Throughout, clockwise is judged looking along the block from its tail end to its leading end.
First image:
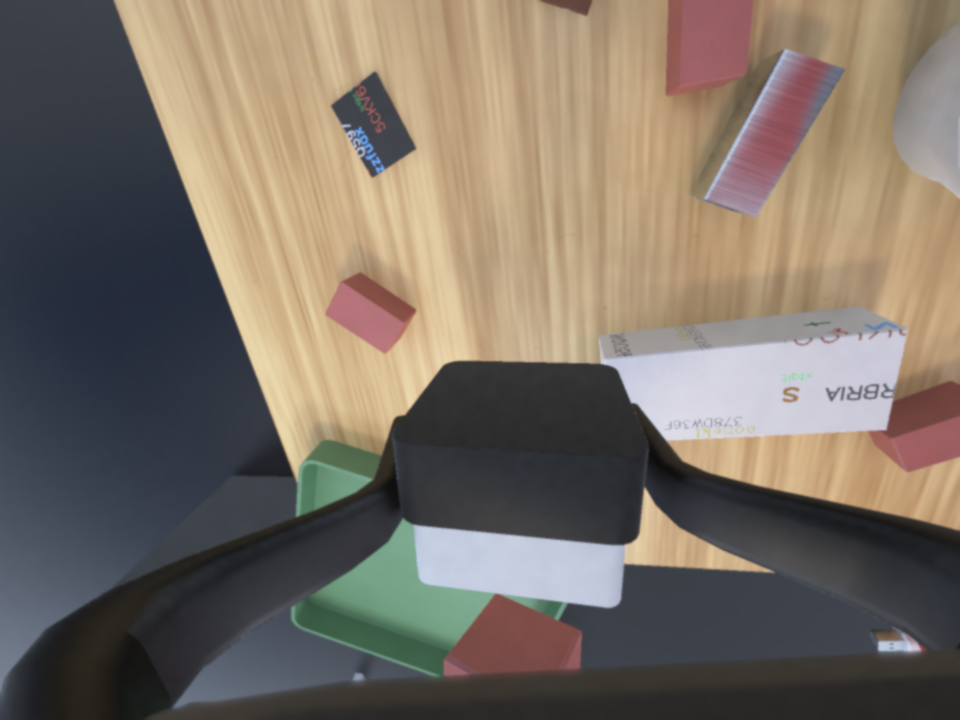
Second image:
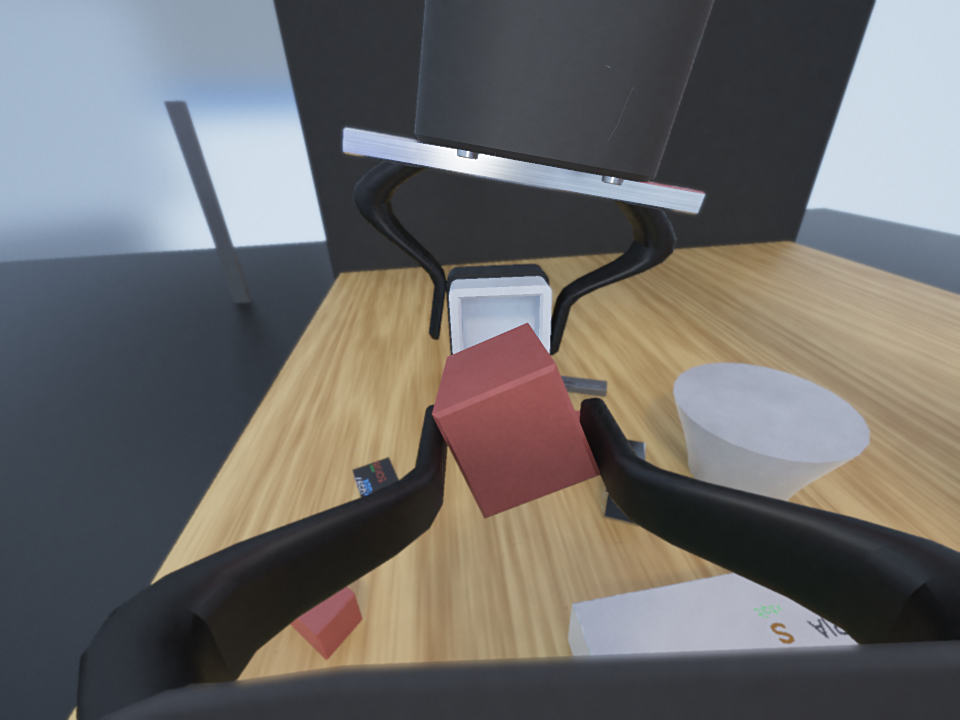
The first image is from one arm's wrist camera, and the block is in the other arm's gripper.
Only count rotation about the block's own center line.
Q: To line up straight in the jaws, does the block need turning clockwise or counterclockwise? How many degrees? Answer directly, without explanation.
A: 21° clockwise

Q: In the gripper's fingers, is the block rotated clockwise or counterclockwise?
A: Counterclockwise
